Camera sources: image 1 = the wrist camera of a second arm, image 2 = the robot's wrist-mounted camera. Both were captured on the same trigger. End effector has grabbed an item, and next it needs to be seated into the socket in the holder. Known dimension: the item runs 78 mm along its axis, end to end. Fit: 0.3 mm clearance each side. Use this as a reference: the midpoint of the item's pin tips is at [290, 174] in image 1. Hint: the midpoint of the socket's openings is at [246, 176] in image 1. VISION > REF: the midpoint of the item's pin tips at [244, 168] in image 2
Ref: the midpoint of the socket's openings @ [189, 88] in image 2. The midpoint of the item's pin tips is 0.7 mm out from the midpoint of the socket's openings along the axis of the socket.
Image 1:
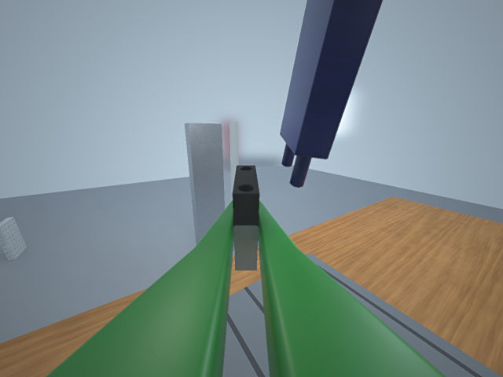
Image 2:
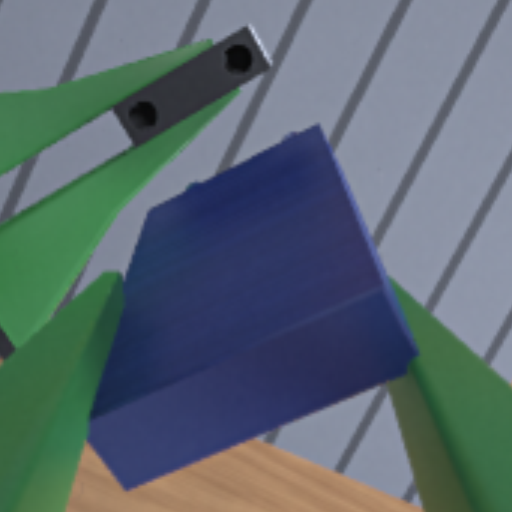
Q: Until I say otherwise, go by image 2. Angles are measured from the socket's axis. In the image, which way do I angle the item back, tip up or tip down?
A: Tip down
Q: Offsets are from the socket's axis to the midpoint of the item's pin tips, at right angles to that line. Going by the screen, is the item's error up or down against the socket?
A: The error is down on the screen.
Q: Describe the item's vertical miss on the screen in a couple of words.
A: Too far down
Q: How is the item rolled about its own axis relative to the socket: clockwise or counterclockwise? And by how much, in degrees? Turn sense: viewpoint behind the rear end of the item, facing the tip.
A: 2° clockwise
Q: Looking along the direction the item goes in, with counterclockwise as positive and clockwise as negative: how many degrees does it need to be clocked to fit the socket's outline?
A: 2°
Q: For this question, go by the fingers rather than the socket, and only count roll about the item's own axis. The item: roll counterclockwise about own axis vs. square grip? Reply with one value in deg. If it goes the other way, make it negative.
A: 28
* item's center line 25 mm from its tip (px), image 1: [305, 115]
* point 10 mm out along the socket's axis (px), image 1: [246, 155]
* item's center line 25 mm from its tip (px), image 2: [244, 212]
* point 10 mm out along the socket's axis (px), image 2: [183, 92]
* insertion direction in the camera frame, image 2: [0.06, -0.26, 0.96]
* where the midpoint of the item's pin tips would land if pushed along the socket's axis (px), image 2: [244, 167]
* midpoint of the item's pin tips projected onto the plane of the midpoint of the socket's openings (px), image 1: [290, 175]
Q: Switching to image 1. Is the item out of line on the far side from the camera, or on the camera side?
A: On the far side from the camera, 4 mm.
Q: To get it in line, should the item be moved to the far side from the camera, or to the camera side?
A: To the camera side, 4 mm.
